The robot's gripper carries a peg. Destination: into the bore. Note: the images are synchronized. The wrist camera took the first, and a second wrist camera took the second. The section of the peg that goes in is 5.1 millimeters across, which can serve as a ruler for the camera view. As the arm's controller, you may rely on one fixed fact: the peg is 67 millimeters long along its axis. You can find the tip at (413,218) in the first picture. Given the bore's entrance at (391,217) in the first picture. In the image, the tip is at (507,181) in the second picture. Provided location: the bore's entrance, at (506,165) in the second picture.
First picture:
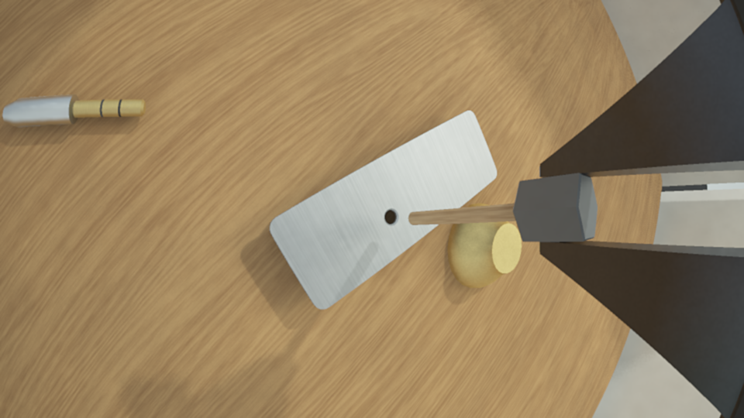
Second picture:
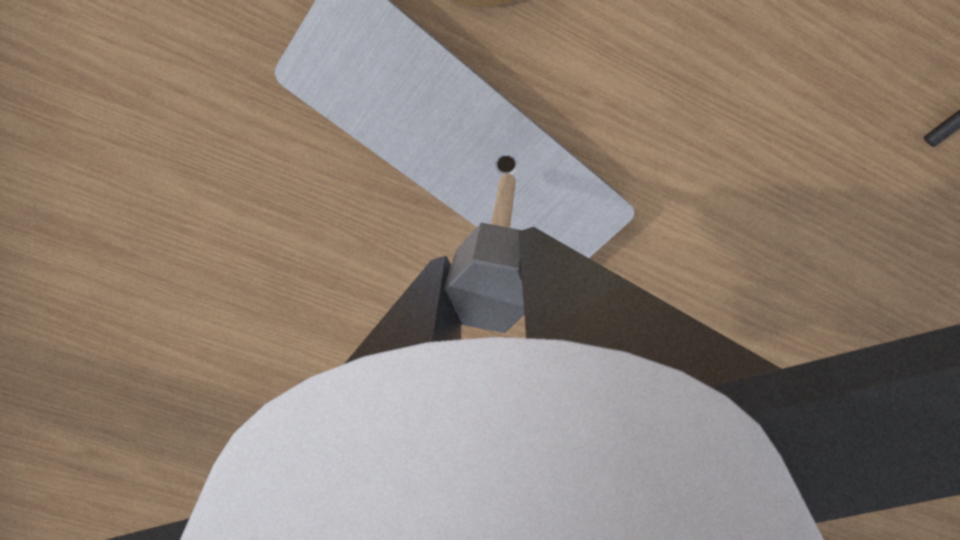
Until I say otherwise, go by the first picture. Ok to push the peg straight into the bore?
No. Tilt the peg's rear end 2.9 degrees down in the image and 5.3 degrees towards the camera, pivoting on its tip. Move the peg 0.1 cm towards the camera. Then slide it straight in.
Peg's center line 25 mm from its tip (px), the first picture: (464,215)
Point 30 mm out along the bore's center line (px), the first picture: (439,217)
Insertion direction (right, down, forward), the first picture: [-0.49, 0.01, 0.87]
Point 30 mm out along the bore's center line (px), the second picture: (508,208)
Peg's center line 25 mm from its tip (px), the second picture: (502,215)
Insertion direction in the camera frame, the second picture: [0.02, -0.56, 0.83]
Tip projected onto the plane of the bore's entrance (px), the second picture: (506,163)
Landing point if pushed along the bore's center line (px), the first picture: (392,218)
